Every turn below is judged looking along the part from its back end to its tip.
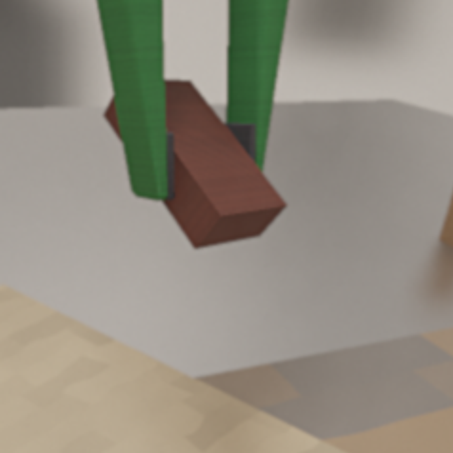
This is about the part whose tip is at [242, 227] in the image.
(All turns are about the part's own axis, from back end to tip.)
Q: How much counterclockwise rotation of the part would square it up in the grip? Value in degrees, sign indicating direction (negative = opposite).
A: -5.2
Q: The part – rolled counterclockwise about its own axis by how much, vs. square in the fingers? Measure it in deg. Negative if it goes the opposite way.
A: 5.2
